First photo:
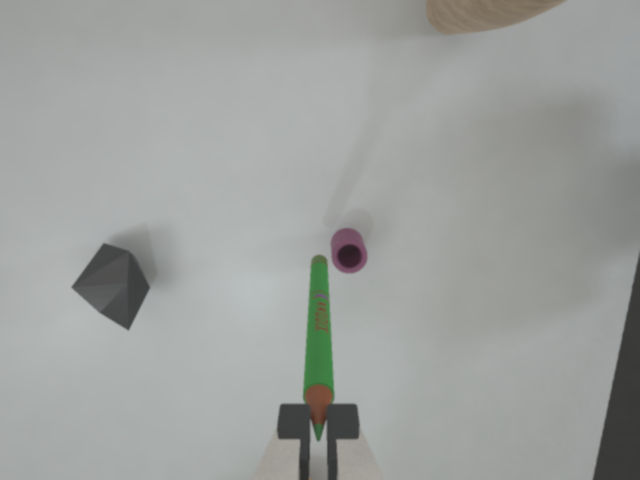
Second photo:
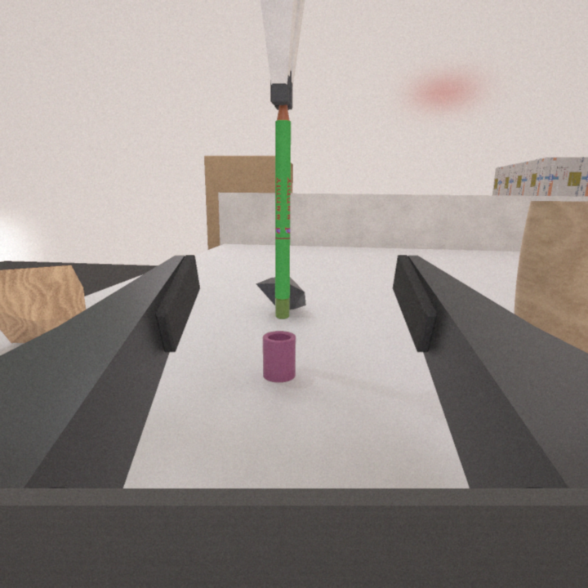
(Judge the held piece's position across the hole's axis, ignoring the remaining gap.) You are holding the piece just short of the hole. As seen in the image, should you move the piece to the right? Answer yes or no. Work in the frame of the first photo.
Yes
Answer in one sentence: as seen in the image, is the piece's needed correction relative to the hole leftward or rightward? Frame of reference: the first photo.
Its needed correction is rightward.
